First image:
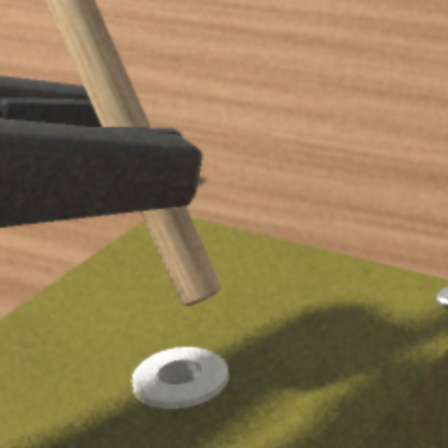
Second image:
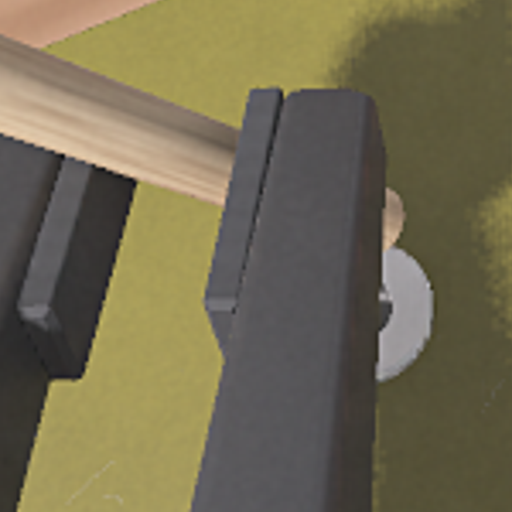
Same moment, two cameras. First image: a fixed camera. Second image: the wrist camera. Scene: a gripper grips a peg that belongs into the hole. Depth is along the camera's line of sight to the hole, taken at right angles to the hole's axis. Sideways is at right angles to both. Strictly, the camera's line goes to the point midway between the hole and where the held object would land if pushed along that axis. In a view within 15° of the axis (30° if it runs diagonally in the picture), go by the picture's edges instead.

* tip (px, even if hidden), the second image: [380, 223]

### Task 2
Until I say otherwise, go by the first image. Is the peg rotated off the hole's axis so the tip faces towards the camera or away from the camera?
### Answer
towards

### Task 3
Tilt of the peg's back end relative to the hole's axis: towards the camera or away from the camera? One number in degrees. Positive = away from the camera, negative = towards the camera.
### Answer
23.7
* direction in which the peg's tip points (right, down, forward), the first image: [0.39, 0.91, 0.10]
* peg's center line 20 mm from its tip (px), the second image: [203, 158]
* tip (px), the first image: [203, 298]
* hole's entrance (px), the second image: [358, 308]
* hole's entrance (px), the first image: [179, 371]
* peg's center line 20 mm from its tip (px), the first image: [139, 154]
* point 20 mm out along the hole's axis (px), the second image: [309, 223]

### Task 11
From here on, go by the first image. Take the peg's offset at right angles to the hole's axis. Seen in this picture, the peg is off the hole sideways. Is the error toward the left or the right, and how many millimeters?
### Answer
Toward the right, 4.4 mm
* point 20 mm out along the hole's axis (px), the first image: [159, 238]
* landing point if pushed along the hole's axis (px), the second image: [403, 272]
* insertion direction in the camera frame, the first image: [0.08, 0.88, 0.46]

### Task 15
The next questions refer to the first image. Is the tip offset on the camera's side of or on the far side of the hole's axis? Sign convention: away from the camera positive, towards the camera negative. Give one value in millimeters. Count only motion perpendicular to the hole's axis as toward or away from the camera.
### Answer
-2.1
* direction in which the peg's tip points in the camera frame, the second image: [0.51, 0.34, 0.79]
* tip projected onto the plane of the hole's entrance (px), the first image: [213, 375]

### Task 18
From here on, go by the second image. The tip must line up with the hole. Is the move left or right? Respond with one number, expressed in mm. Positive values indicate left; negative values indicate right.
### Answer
4.7

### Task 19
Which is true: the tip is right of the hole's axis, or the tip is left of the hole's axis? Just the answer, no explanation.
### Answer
right

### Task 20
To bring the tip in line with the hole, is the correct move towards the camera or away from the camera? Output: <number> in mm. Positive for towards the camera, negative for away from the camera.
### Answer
0.9

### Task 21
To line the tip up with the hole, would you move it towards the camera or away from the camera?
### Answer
towards
